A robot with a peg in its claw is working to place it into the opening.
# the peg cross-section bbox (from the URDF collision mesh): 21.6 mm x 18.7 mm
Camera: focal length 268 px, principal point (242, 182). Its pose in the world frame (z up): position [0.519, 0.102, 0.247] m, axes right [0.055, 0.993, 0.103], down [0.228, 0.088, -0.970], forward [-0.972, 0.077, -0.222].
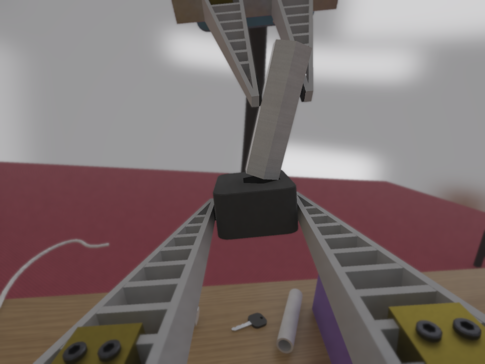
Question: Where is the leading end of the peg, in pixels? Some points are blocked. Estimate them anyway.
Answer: (261, 174)
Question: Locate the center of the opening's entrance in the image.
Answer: (261, 178)
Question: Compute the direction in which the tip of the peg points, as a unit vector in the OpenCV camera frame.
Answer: [-0.21, 0.94, 0.26]
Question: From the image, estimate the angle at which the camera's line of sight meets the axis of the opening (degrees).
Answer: 77
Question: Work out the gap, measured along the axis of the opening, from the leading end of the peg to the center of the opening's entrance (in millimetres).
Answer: 3.3
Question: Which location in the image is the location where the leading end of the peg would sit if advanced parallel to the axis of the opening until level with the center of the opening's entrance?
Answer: (261, 179)
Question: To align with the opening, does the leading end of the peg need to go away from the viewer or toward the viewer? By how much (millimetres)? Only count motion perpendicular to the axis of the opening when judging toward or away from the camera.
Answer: Unclear from this view: somewhere between 3.0 mm toward and 9.0 mm away. I'd look again from closer, or from another side.
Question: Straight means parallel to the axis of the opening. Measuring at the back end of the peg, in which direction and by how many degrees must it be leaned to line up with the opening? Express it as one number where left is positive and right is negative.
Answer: +17°
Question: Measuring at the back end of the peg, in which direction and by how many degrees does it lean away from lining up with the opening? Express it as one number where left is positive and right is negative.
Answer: -17°
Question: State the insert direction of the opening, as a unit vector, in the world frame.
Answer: [0.00, 0.19, -0.98]
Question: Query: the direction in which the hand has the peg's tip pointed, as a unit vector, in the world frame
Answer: [-0.05, -0.10, -0.99]
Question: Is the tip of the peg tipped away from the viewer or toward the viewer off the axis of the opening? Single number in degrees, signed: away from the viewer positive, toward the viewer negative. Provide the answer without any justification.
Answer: +1
